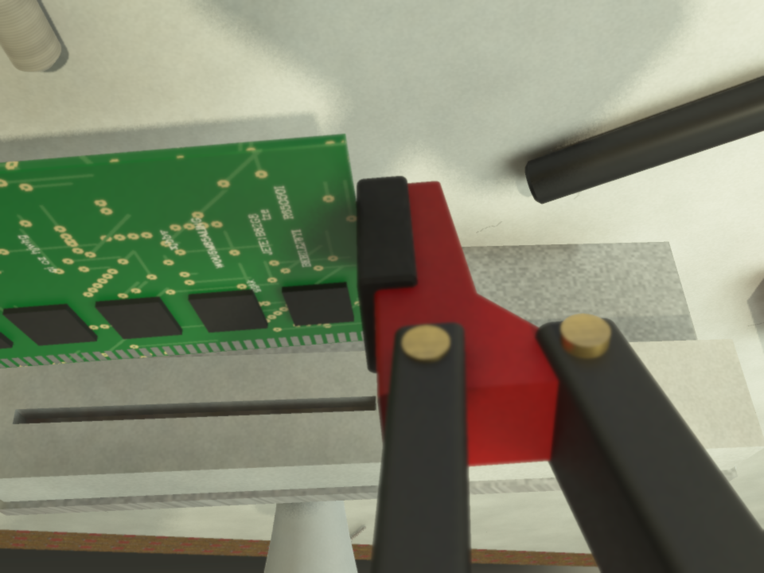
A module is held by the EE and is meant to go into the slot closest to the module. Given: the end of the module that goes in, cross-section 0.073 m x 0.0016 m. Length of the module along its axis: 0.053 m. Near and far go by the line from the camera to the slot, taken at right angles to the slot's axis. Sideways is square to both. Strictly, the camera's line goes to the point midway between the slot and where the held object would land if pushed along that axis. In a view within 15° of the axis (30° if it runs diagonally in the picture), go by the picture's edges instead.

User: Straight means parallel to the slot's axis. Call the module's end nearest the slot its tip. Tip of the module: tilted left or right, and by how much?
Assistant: Right by 6°
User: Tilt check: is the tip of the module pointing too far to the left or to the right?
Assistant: right
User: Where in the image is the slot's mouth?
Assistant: (197, 409)
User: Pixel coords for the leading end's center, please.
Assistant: (169, 351)
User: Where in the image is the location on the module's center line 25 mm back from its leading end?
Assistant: (116, 283)
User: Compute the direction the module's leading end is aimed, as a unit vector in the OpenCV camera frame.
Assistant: [0.06, 0.48, 0.88]
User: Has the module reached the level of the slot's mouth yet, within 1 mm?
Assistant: No
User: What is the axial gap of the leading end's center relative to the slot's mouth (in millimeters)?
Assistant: 28.8
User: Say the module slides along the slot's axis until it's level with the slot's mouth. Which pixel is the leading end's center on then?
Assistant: (198, 409)
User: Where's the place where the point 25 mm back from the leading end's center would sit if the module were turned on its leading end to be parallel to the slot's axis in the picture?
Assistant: (134, 279)
